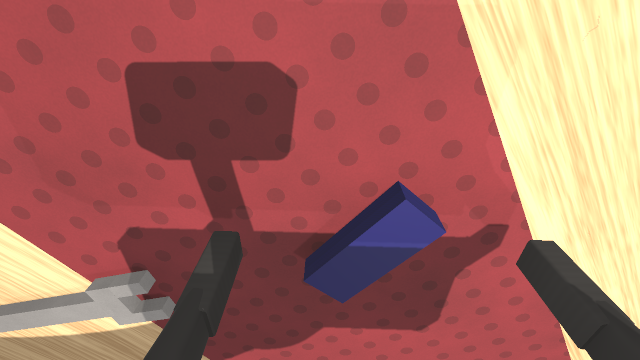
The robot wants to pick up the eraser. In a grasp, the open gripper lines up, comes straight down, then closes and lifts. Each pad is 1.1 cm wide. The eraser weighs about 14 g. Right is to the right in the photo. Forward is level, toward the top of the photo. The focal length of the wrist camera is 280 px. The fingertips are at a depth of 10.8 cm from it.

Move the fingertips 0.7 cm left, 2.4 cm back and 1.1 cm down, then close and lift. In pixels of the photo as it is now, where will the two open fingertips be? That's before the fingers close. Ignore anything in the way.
[240, 265] and [472, 272]

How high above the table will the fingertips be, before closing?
0.6 cm

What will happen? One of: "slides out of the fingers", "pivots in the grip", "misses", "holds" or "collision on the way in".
holds
